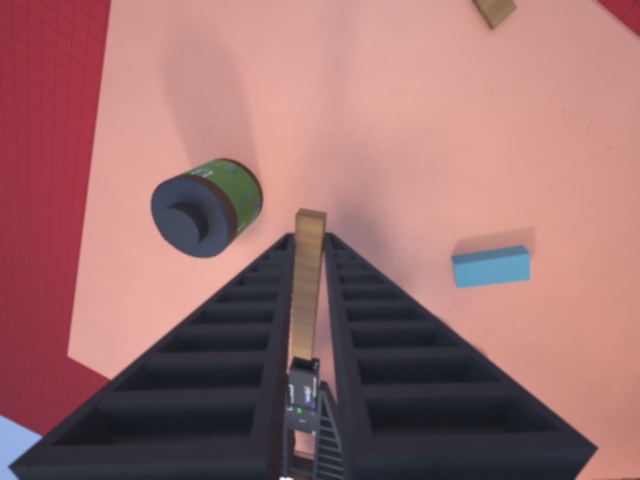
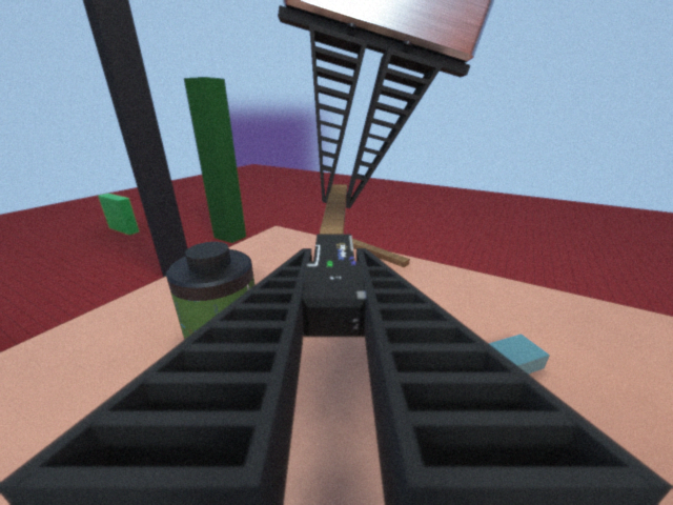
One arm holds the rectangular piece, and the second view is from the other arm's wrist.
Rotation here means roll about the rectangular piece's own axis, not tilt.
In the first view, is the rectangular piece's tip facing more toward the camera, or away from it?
Away
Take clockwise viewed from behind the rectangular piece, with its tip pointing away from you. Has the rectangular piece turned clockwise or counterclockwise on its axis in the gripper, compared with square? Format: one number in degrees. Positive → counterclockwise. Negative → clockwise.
-15
